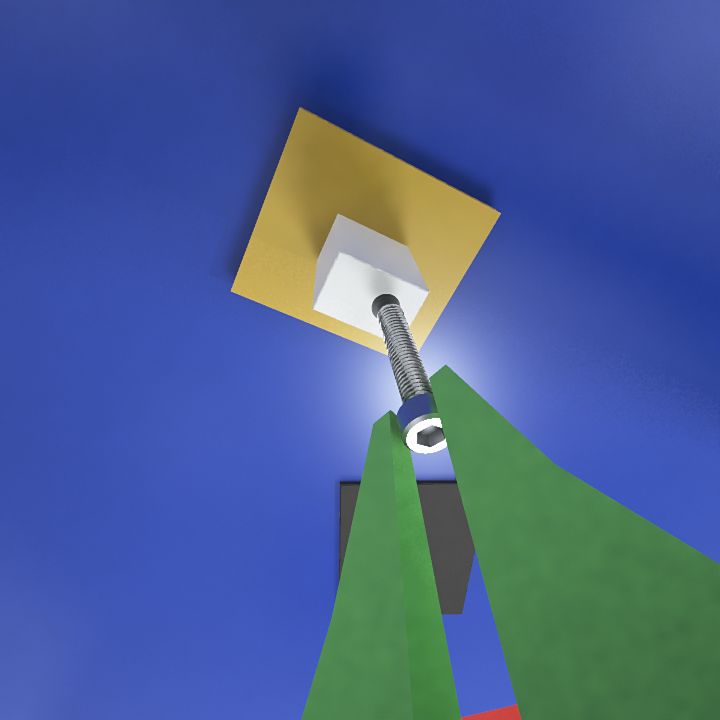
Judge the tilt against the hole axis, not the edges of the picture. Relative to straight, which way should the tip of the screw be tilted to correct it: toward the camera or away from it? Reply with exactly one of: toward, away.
away
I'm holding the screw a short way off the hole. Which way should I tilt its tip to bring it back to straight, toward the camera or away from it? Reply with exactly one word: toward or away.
away
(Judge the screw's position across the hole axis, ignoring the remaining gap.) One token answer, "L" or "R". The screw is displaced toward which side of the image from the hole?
R
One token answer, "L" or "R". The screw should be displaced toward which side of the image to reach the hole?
L
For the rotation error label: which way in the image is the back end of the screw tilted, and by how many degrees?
Right, 2°
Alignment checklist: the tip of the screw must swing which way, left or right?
right
